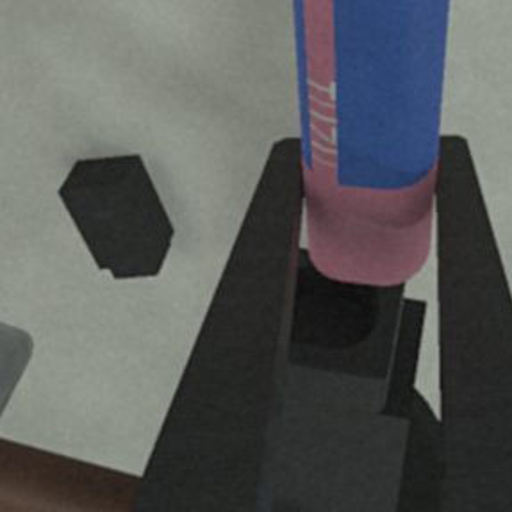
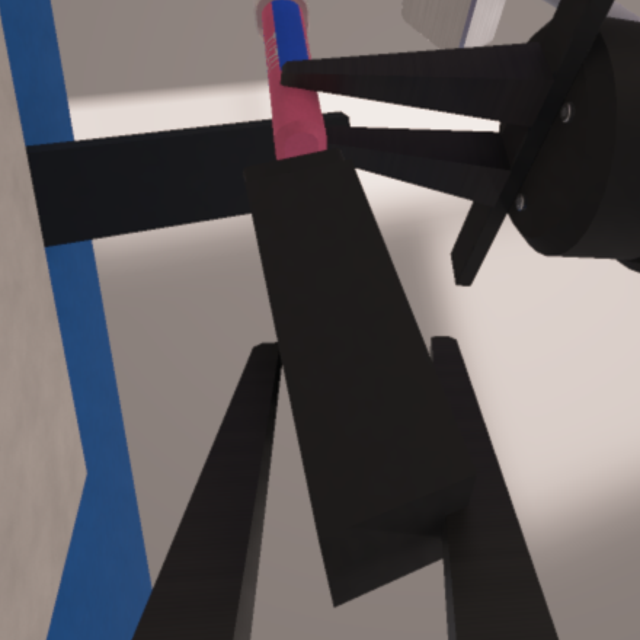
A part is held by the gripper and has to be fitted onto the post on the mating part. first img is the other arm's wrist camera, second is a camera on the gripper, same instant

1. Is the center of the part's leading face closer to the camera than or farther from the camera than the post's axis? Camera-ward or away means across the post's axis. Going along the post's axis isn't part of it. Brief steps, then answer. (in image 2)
Image 2: leading end at (298, 197), post at (302, 152)
Image 1: leading end at (324, 305), post at (369, 249)
Let g be the gap along the axis, d the offset away from image 2's camera, and s the offset to the right in image 2
s ≈ -2.1 mm
In image 2 it looks 8.8 mm out along the axis: 0.71 g + 0.7 d + 0.01 s = 8.8
In image 1 it looks -6.9 mm across the axis (right is positive): 0.98 d - 0.22 s = -6.9
Solving: g = 19.8 mm, d = -7.5 mm
Answer: closer
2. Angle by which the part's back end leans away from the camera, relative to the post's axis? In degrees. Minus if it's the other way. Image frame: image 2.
-2
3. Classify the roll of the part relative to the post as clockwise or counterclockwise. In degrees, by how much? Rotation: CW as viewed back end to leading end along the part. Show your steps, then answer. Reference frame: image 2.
Across its leading end, its midline runs from (251, 208) to (343, 187)
Matched to the post, that would run from (250, 207) to (343, 188)
So it's rolled about 2° counterclockwise
Answer: counterclockwise, 2°
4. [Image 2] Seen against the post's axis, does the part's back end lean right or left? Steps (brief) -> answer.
Leading end at (298, 197)
50 mm back along its center line: (370, 449)
If it were straight, that would be at (333, 467)
The difference has a component of 39.3 px right
At about 7.31 px/mm, that's 39.3 / 7.31 = 5.4 mm
Its back end leans asin(5.4 / 50) = 6° that way, so its leading end points left
Answer: right
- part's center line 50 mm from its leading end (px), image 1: (312, 486)
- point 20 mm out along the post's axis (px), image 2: (311, 220)
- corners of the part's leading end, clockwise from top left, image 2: (241, 166), (340, 145), (345, 224), (258, 246)
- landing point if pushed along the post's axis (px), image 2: (289, 130)
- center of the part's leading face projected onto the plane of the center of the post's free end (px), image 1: (320, 226)
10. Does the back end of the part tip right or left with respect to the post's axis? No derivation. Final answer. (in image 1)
left
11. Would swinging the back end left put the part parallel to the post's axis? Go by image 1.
no
